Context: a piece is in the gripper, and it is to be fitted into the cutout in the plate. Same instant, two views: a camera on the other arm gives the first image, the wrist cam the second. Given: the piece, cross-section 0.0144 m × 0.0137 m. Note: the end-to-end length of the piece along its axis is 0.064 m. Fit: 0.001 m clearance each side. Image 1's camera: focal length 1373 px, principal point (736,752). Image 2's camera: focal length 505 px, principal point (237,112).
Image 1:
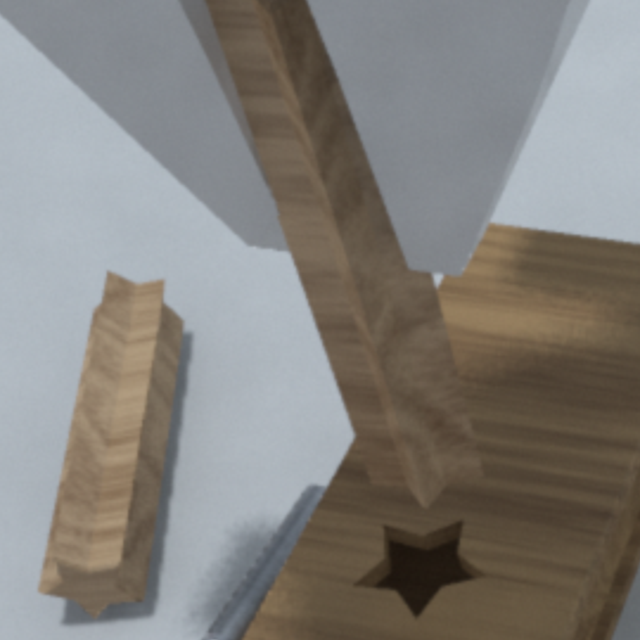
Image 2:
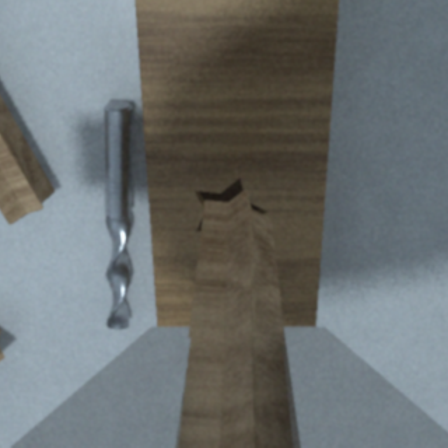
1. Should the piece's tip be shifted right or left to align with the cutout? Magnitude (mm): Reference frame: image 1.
Left, 4.9 mm

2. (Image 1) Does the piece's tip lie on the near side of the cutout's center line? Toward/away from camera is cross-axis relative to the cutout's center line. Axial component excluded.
No

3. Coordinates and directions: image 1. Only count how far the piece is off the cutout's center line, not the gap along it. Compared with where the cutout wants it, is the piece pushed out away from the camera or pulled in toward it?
Pushed out

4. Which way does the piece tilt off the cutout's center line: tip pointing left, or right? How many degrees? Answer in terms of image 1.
Left, 0.1 degrees
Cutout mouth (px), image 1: (420,564)
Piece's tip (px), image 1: (429,469)
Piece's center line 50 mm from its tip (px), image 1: (321,107)
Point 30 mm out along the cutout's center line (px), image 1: (363,395)
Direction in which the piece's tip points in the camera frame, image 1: [0.03, 0.54, 0.84]
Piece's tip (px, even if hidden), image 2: (234,217)
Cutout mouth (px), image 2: (227,211)
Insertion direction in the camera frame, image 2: [0.00, -0.35, 0.94]
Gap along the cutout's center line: 12.3 mm
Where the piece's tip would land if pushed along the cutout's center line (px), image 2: (235,189)
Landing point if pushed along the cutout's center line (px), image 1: (448,533)
